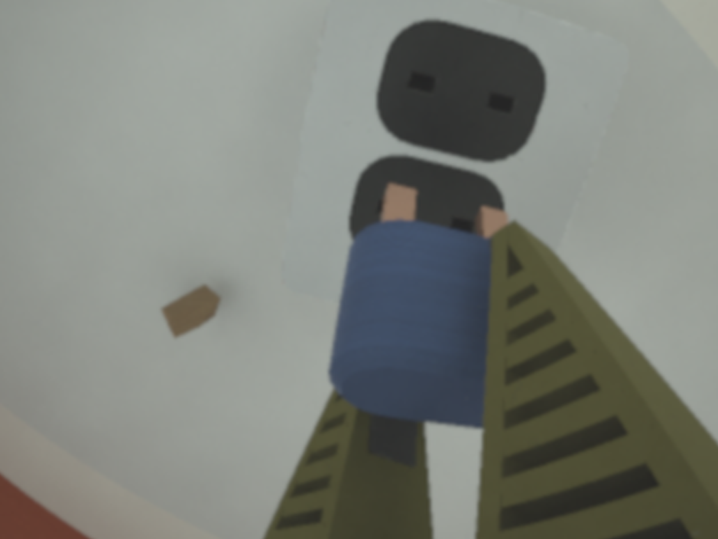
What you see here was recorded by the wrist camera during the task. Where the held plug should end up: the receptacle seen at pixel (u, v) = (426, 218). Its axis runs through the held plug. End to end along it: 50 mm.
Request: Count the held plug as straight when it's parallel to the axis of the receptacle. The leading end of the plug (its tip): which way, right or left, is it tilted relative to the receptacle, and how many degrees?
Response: Right, 3°
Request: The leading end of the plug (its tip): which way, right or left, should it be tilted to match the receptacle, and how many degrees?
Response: Left, 3°
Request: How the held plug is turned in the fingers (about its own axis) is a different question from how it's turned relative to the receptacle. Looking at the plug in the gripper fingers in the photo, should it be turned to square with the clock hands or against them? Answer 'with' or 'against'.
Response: with
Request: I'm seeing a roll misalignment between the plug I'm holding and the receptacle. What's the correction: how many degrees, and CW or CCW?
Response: 3° CCW
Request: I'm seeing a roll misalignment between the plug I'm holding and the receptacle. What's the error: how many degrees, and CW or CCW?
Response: 3° CW
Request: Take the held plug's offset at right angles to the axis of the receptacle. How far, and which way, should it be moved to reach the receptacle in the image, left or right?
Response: 5.5 mm left
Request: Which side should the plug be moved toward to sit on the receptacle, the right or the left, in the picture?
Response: left
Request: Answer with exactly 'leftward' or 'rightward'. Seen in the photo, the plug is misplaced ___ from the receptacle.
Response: rightward
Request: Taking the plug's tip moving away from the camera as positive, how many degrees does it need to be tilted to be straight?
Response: 18°
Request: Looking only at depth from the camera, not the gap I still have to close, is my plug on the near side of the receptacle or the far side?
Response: It's on the near side.
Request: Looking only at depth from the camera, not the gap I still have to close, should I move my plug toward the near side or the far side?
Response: Toward the far side.
